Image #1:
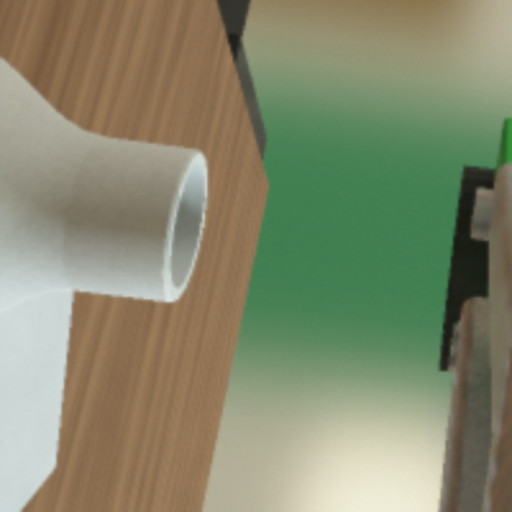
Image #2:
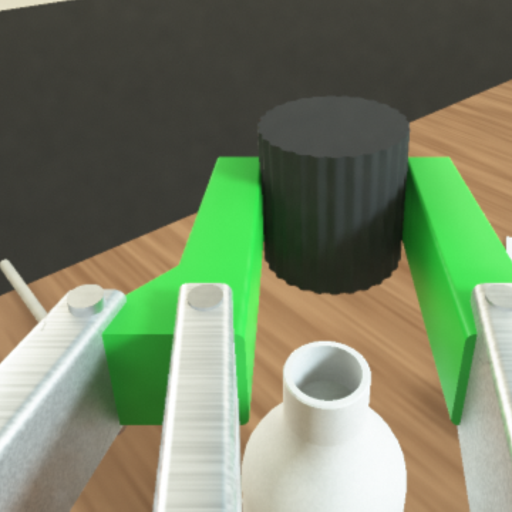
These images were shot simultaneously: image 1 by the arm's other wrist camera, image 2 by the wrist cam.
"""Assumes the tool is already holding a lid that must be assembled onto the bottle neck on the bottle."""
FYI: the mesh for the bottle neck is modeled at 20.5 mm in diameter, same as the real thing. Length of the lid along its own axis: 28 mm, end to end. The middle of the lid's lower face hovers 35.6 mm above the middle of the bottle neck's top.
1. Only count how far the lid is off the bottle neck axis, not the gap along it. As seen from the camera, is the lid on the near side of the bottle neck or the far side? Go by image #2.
near
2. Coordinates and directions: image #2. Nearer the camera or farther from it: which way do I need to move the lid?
Farther from it.
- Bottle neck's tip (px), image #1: [188, 225]
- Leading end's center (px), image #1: [451, 266]
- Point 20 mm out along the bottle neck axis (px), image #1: [338, 244]
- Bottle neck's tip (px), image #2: [326, 371]
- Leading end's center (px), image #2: [332, 250]
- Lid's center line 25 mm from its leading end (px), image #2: [332, 140]
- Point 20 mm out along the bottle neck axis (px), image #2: [328, 305]
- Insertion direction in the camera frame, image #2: [0.00, 0.89, 0.46]
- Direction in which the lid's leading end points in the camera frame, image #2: [0.02, 0.89, 0.46]
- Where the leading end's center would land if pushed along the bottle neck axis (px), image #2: [327, 376]
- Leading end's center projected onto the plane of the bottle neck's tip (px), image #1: [185, 232]
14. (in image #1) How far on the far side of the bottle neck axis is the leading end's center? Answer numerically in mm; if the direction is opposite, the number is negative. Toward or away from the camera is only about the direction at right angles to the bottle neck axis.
-1.1
